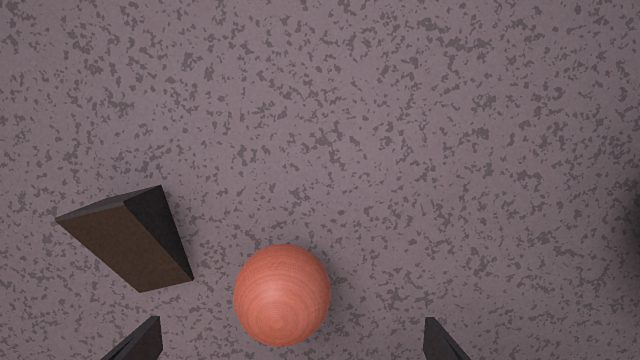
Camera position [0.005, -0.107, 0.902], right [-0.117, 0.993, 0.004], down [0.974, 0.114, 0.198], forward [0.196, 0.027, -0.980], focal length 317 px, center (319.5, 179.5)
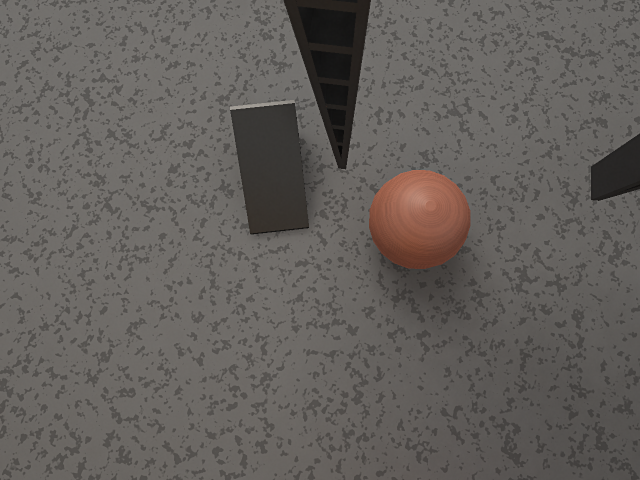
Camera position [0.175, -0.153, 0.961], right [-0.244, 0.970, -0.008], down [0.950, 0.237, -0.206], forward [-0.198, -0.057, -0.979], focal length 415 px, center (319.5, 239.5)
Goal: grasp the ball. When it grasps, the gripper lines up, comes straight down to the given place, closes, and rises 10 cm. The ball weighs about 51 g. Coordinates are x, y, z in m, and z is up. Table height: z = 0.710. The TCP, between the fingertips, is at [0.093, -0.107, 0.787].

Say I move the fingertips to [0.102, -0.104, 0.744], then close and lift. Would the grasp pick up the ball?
Yes

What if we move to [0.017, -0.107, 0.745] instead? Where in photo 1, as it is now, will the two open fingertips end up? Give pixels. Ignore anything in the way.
[206, 138] and [423, 140]

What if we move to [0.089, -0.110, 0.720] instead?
[212, 252] and [386, 253]
